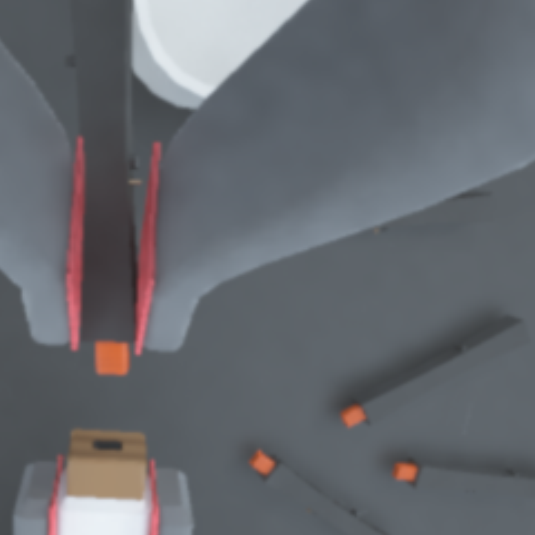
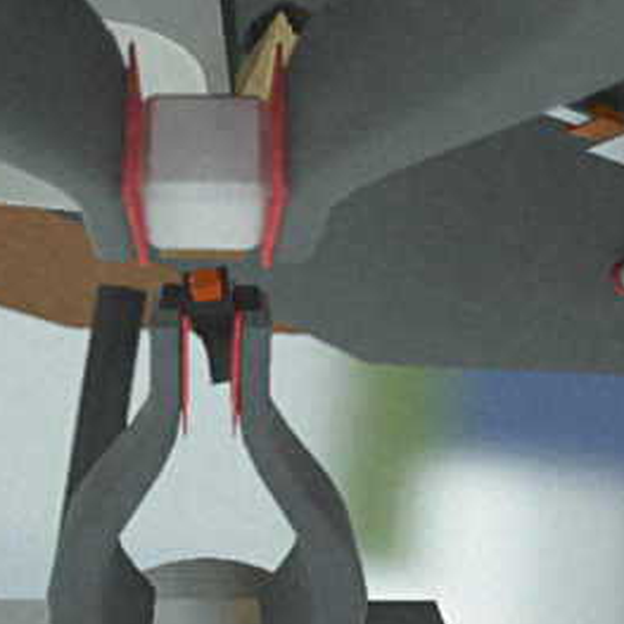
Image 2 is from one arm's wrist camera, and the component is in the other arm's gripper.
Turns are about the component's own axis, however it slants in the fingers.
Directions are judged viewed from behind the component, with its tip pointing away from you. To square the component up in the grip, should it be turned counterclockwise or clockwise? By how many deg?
8.3° counterclockwise

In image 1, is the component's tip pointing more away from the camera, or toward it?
Away

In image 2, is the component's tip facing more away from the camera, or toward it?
Toward
